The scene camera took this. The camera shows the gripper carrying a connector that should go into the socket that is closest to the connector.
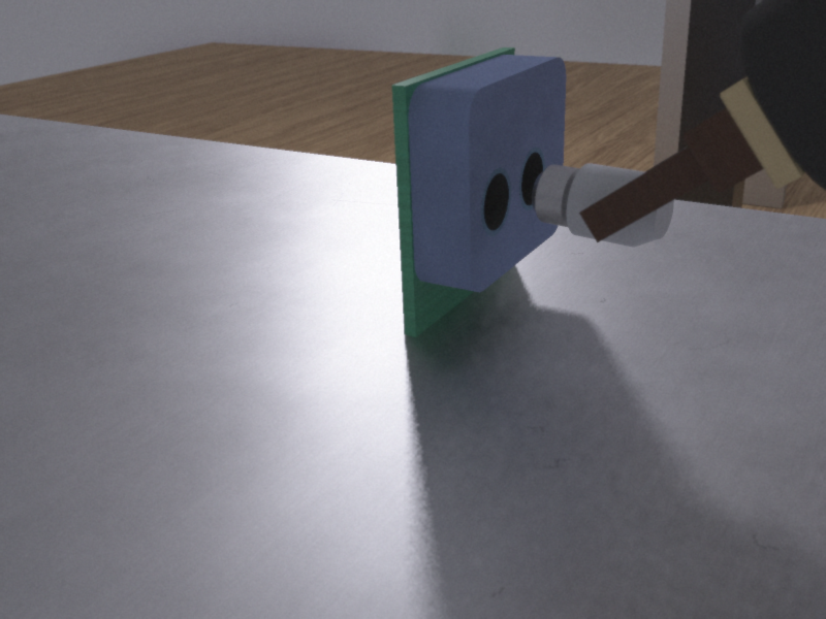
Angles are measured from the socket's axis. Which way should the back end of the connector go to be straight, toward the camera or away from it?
Away from the camera, by 4°.
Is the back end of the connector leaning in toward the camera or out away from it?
toward
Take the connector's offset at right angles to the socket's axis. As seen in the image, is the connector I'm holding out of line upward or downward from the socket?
upward
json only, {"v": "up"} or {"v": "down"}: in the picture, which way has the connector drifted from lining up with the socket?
{"v": "up"}
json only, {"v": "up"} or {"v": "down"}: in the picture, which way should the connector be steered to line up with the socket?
{"v": "down"}
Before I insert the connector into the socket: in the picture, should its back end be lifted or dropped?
Lifted
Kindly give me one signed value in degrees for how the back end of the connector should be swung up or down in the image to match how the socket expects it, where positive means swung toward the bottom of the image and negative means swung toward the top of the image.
-3°
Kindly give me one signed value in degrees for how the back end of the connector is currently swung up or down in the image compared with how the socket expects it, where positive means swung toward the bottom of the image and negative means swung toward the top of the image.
+3°
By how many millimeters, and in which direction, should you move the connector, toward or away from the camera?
1.9 mm away from the camera
